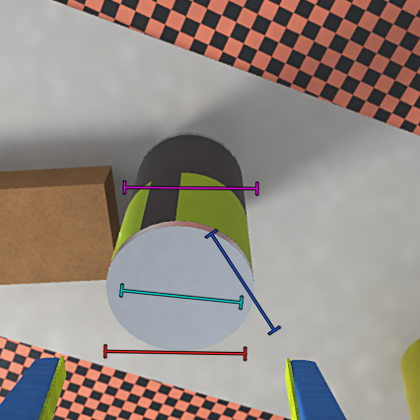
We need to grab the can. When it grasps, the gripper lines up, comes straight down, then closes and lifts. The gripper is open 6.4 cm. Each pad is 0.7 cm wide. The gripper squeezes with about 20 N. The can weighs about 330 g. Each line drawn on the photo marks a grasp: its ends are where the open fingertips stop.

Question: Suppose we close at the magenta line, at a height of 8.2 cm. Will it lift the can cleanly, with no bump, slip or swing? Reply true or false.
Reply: false
